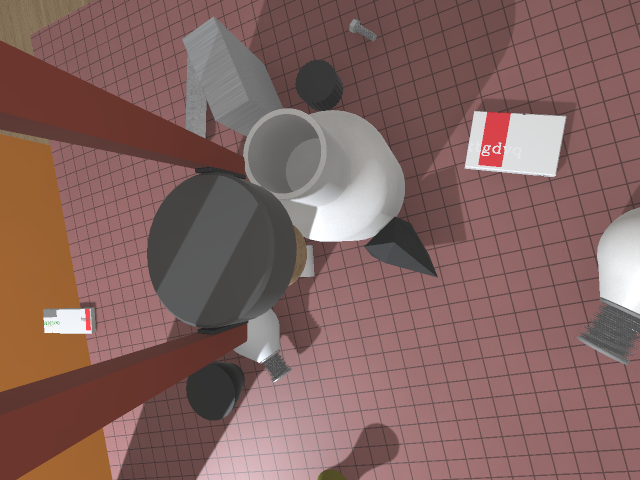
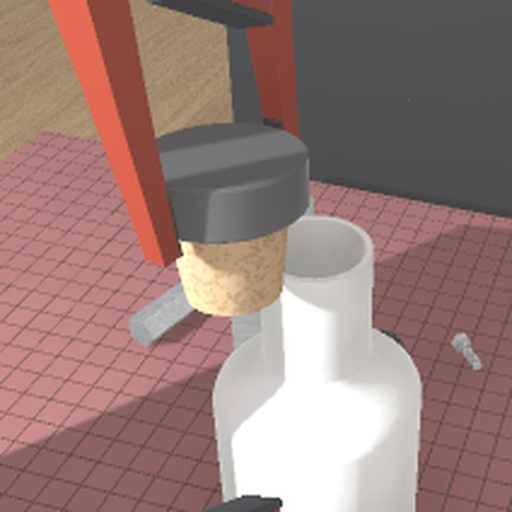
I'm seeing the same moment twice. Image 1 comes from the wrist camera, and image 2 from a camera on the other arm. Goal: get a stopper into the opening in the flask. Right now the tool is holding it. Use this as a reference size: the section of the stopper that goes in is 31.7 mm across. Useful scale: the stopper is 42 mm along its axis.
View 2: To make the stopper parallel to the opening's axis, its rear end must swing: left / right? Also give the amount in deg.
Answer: 1.0 deg right

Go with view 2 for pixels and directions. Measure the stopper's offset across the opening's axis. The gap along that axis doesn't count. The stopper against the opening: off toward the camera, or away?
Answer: toward the camera

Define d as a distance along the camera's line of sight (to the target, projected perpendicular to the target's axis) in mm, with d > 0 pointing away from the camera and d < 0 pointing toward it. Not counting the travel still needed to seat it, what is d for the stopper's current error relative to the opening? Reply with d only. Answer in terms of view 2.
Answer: -32

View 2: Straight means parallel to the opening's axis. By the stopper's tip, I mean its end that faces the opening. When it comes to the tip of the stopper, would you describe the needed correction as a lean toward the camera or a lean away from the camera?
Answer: Away

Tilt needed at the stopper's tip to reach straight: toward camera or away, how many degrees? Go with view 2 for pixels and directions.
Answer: Away, 6.4°

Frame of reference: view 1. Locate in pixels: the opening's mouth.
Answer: (283, 153)

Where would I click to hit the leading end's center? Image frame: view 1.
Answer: (275, 254)

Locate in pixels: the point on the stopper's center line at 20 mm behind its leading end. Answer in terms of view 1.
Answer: (246, 252)

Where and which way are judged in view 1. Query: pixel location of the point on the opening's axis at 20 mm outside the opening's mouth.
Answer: (261, 142)

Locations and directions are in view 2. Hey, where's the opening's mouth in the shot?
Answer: (315, 247)

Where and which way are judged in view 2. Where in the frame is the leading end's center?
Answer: (235, 290)

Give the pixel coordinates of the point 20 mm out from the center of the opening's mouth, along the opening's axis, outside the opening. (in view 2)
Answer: (313, 194)

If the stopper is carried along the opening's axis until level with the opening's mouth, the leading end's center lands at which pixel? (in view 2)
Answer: (237, 317)

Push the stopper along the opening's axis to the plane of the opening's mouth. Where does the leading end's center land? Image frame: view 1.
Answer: (285, 253)

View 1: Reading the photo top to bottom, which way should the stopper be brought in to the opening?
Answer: Toward the top

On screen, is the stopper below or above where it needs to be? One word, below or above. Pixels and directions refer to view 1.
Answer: below
